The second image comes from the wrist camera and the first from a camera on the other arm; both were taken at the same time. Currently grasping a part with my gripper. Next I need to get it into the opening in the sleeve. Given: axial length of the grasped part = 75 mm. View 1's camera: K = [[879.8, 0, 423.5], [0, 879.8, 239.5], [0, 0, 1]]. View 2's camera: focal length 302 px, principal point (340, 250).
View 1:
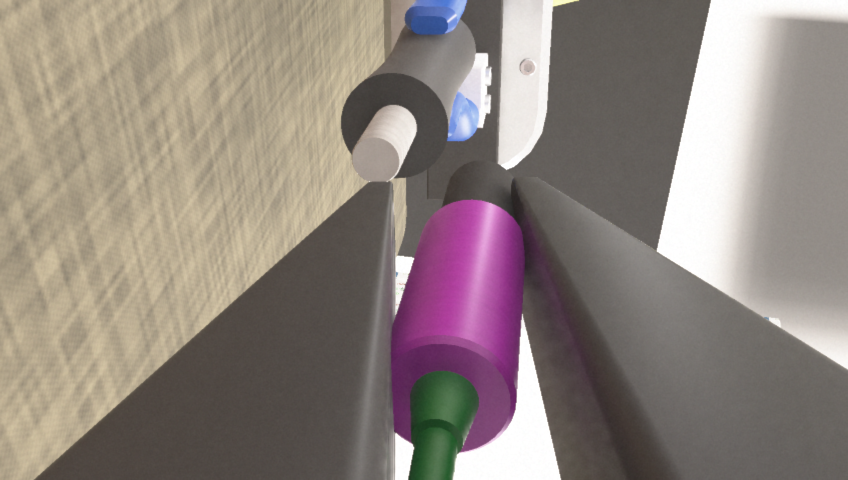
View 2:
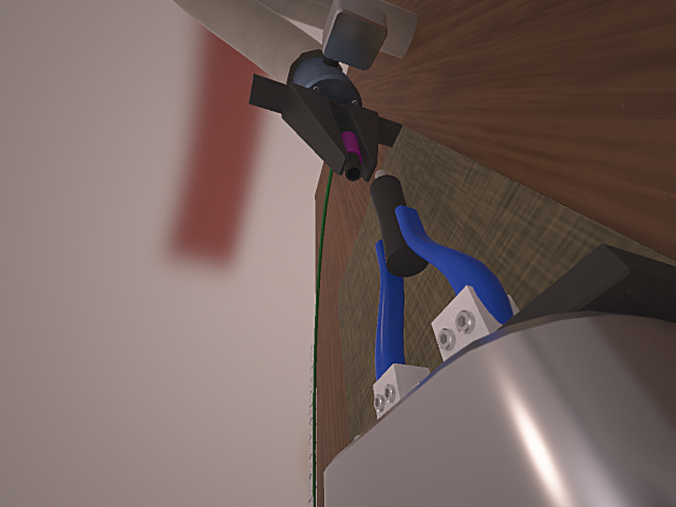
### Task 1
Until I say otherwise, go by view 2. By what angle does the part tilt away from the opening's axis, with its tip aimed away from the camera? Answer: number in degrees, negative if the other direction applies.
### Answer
-0.8
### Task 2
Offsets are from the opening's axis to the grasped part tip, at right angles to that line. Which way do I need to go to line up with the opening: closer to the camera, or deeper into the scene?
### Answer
Closer to the camera.
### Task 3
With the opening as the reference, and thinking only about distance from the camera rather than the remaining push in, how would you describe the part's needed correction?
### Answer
Closer to the camera
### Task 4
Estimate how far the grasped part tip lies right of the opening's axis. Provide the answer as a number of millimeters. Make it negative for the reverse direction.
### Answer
15.3
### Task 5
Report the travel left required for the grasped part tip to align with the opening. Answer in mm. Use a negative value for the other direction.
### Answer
15.3
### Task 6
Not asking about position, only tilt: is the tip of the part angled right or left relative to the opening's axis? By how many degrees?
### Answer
0.6° right
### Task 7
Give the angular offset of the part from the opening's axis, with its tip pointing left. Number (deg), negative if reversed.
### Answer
-0.6
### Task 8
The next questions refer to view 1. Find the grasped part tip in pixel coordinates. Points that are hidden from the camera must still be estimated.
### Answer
(375, 160)
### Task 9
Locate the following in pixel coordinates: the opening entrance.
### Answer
(482, 194)
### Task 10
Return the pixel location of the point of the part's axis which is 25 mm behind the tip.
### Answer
(401, 113)
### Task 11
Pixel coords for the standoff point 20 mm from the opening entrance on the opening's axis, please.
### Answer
(490, 148)
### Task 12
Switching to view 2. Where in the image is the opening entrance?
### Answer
(353, 173)
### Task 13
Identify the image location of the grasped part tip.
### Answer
(380, 174)
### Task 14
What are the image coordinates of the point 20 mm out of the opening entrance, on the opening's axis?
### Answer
(357, 190)
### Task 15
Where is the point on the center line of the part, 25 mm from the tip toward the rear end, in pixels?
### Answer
(387, 197)
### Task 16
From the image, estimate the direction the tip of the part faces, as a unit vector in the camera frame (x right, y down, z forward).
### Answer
[-0.05, -0.67, 0.74]
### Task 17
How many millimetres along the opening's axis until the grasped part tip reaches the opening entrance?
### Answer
0.2 mm
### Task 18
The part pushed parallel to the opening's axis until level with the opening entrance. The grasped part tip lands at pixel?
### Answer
(380, 174)
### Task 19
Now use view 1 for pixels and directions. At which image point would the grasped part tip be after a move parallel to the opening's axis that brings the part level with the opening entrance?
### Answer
(375, 161)
